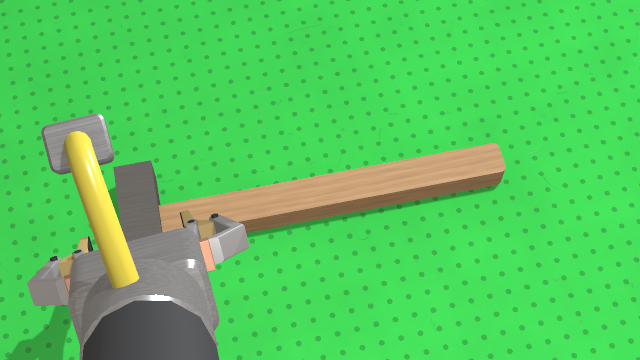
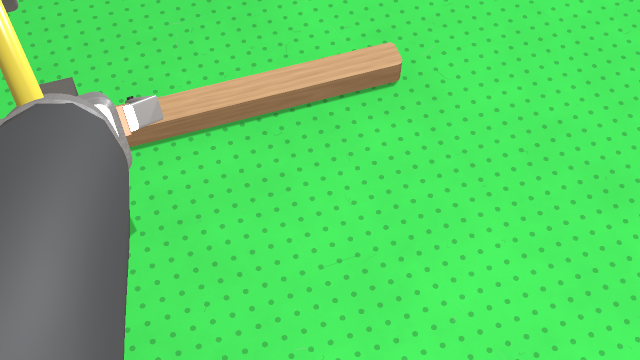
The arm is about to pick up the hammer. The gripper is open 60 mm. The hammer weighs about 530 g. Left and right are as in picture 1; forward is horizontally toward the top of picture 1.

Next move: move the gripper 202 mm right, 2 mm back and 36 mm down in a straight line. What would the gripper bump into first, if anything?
Nothing
